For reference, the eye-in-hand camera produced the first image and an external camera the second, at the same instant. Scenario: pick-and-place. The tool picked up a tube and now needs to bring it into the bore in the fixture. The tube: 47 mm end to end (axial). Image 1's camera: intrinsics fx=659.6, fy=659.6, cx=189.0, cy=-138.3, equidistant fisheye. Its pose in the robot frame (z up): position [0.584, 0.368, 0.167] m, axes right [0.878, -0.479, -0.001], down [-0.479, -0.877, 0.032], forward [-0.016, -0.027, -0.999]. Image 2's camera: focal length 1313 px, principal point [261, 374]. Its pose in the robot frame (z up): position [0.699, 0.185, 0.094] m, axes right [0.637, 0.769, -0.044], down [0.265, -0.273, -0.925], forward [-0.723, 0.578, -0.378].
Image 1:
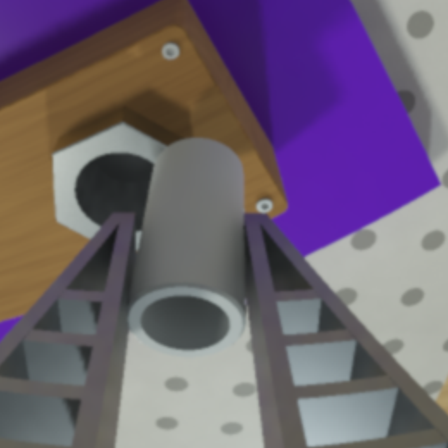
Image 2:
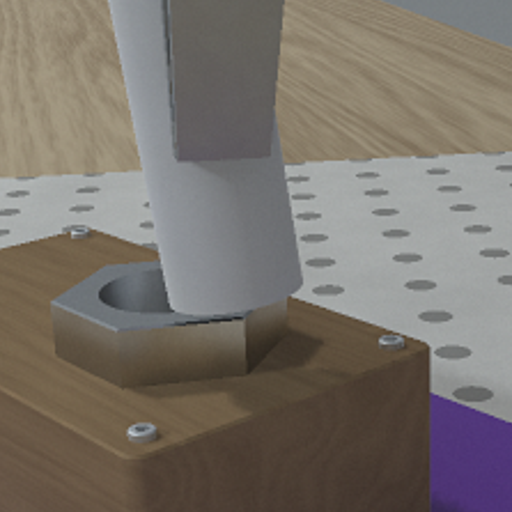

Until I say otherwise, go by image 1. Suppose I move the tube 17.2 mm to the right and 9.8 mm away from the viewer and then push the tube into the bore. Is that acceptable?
No. That move goes the wrong way. Tilt the tube's rear end 3° to the right and 7° toward the viewer, pivoting on its leading end. Shift the tube 17.2 mm to the left and 9.8 mm away from the viewer. Then slide it straight in.

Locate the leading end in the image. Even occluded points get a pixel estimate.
[198, 174]

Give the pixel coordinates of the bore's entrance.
[122, 193]

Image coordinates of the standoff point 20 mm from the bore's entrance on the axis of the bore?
[113, 239]

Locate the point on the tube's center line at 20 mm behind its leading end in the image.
[193, 229]

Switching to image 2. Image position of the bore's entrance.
[169, 289]

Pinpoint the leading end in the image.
[236, 292]

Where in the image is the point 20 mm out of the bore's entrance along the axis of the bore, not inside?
[160, 170]

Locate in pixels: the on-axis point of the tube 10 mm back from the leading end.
[224, 228]

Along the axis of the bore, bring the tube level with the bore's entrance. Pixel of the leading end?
[237, 319]

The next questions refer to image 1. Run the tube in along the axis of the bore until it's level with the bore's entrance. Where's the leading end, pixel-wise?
[198, 165]
